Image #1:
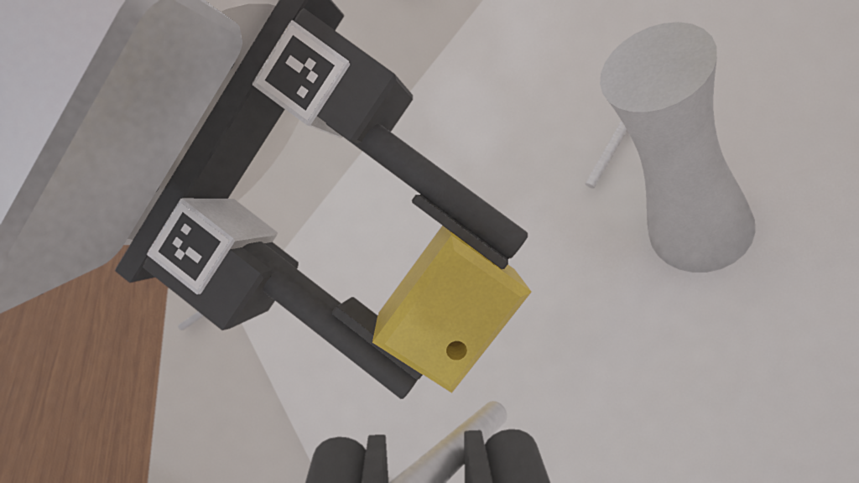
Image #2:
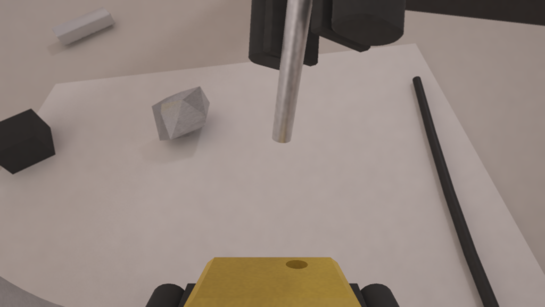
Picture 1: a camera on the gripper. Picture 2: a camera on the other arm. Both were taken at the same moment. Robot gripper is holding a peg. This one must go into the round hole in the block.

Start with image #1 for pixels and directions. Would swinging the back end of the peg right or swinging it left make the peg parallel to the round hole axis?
Right
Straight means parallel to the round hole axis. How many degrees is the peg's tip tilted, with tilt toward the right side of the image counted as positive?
24°
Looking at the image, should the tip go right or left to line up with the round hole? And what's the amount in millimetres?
4 mm left
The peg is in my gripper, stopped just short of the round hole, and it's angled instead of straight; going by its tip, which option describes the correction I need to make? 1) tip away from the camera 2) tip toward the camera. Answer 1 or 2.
2
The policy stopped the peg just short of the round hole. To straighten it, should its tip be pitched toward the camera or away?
Its tip should be pitched toward the camera.
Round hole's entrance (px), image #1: (456, 350)
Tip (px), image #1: (494, 413)
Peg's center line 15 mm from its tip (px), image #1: (461, 444)
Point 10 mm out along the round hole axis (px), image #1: (460, 371)
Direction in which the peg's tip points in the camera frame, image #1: [0.45, 0.02, 0.89]
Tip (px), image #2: (281, 138)
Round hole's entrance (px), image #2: (296, 264)
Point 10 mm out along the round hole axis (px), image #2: (296, 218)
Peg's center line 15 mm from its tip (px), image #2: (290, 72)
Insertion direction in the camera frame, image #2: [0.00, 1.00, 0.04]
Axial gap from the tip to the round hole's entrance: 27 mm
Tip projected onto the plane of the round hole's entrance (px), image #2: (281, 259)
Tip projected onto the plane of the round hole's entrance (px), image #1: (475, 346)
